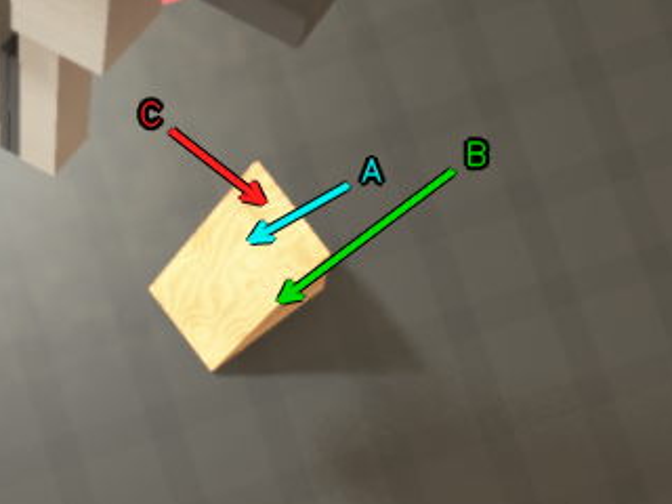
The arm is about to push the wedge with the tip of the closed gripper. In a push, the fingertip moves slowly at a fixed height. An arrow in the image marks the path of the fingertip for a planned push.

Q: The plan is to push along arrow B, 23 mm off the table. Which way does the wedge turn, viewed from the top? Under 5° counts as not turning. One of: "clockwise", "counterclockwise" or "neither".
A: clockwise
